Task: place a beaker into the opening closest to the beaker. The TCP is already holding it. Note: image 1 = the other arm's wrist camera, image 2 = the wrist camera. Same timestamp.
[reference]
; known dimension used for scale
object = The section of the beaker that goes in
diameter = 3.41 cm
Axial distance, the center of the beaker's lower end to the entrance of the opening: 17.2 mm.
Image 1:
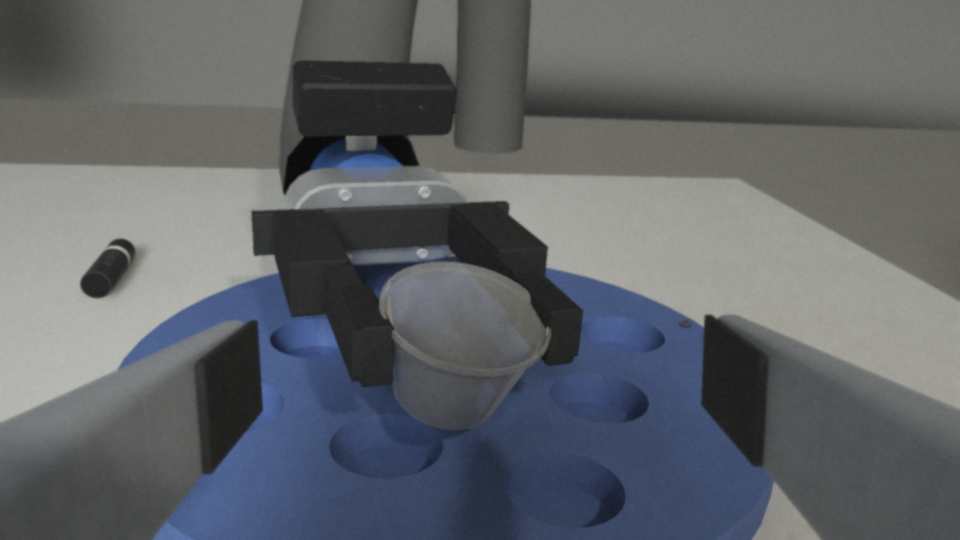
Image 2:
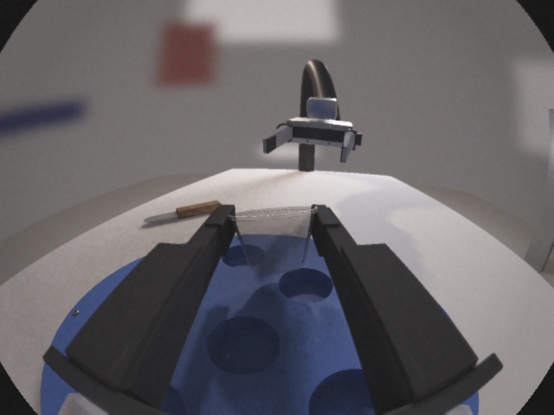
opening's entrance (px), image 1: (386, 444)
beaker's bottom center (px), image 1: (445, 390)
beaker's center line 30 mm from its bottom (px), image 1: (464, 318)
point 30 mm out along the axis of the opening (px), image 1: (388, 361)
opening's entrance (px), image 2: (305, 283)
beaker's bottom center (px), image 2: (277, 263)
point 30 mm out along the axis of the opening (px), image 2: (309, 245)
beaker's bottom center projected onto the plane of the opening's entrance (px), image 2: (277, 284)
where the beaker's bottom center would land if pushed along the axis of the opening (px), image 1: (443, 436)
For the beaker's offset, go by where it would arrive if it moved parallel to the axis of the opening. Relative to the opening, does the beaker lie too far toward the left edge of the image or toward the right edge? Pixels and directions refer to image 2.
It lies too far toward the left edge.
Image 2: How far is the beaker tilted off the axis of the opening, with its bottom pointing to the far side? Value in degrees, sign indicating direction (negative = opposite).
-14
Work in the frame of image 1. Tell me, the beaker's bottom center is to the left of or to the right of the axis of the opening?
right
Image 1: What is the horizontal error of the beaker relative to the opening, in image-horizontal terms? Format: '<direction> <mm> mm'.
right 18.2 mm
